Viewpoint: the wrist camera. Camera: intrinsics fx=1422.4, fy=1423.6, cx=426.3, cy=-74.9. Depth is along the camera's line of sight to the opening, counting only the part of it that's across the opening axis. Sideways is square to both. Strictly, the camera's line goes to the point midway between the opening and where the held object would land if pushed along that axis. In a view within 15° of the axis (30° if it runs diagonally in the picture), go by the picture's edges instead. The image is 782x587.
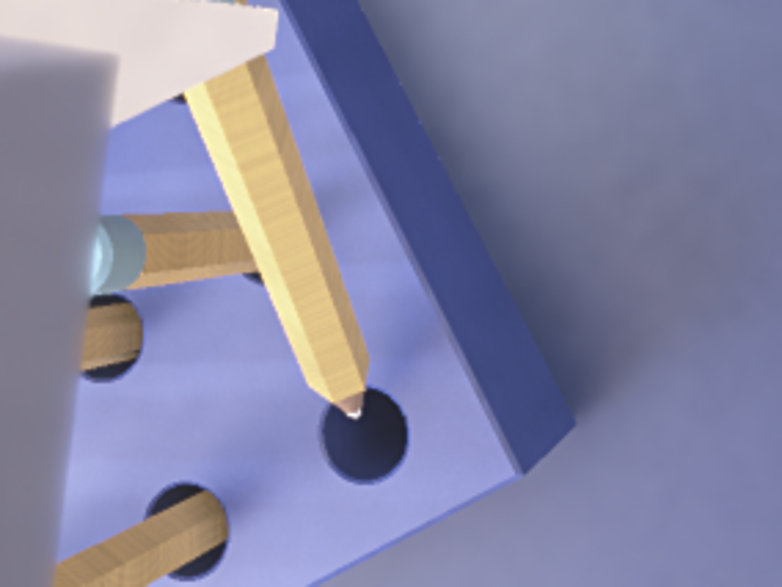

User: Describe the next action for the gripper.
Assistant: Swing the grasped pencil's rear end 26° down in the image and 21° farther from the camera, pivoting on its leading end. Shift the grasped pencil 3.1 mm down in the image and 2.7 mm farther from the camera. Then push it straight in.
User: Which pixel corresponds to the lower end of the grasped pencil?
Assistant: (356, 415)
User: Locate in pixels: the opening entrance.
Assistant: (363, 434)
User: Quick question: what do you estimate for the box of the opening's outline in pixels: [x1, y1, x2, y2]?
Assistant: [321, 387, 406, 481]
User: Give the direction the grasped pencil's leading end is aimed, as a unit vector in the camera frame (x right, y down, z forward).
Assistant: [0.13, 0.68, 0.72]
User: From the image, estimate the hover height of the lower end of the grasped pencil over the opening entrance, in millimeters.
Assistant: 7.1 mm
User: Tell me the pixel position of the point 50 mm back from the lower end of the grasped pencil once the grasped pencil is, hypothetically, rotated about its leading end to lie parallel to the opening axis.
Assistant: (230, 475)
